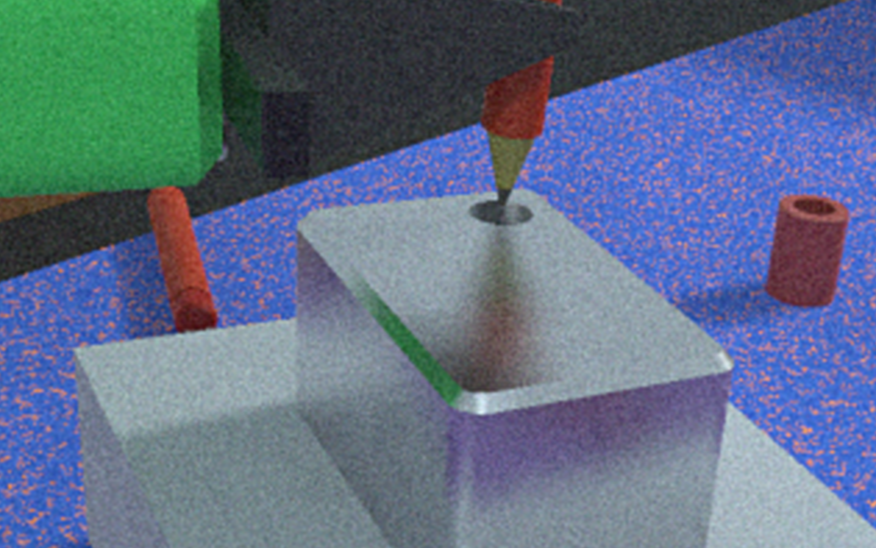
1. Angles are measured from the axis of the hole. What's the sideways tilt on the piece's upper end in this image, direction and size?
Right, 3°

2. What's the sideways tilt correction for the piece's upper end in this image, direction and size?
Left, 3°

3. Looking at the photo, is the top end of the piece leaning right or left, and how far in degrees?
Right, 3°
